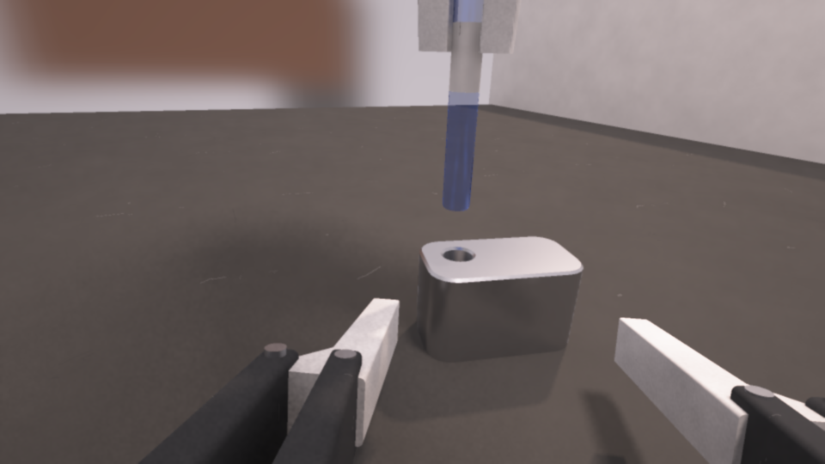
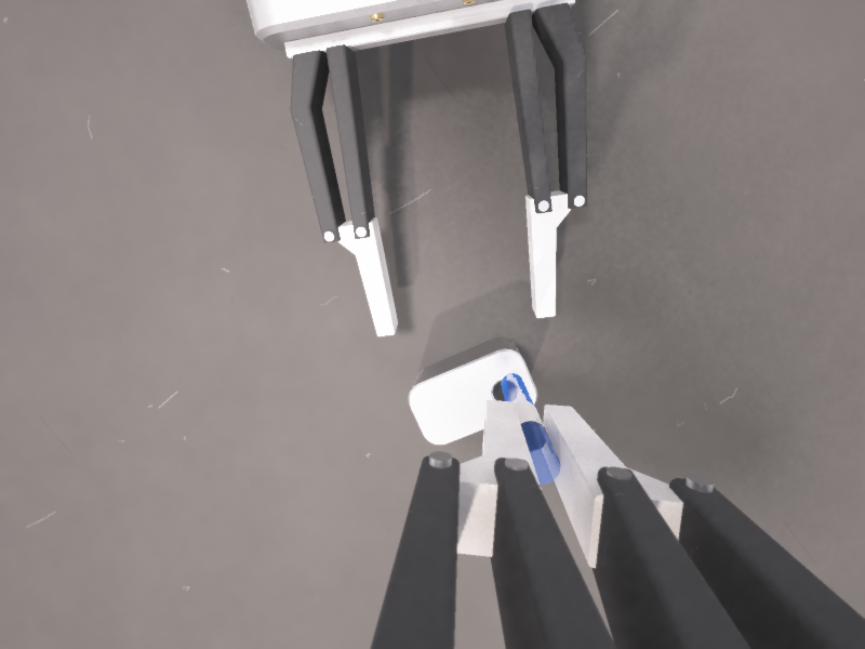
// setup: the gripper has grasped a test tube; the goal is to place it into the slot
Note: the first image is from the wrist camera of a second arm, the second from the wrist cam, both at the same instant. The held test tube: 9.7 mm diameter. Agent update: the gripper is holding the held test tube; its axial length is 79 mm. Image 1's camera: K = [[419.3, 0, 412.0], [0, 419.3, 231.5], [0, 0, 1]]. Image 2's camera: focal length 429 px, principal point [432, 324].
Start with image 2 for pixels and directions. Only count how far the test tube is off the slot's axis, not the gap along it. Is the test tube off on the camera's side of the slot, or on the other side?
the camera's side
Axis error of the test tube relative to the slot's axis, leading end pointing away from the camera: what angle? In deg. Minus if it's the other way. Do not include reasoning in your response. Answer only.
0
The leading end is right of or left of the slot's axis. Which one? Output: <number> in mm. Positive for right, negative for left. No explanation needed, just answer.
4
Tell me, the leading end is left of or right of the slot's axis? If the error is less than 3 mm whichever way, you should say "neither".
Right
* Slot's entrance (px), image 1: [458, 254]
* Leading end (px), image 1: [455, 207]
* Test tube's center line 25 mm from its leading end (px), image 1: [460, 136]
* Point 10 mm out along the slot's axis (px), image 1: [459, 231]
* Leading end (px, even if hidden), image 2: [512, 383]
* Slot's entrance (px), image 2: [505, 393]
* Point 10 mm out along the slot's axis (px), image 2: [506, 399]
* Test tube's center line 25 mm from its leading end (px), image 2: [518, 401]
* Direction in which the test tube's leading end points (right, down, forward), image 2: [0.09, -0.13, 0.99]
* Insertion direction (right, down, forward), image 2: [0.09, -0.14, 0.99]
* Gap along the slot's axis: 24 mm
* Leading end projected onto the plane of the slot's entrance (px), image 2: [507, 370]
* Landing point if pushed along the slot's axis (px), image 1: [451, 266]
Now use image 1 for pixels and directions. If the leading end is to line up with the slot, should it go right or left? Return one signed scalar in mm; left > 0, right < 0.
-2
